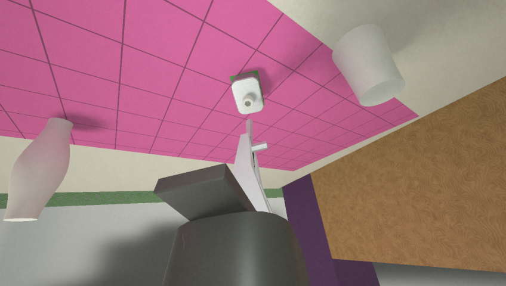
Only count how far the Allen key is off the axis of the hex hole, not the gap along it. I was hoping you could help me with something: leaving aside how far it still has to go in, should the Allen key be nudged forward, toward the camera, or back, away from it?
forward
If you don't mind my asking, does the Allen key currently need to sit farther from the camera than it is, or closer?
closer
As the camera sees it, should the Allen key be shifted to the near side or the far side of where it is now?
the near side
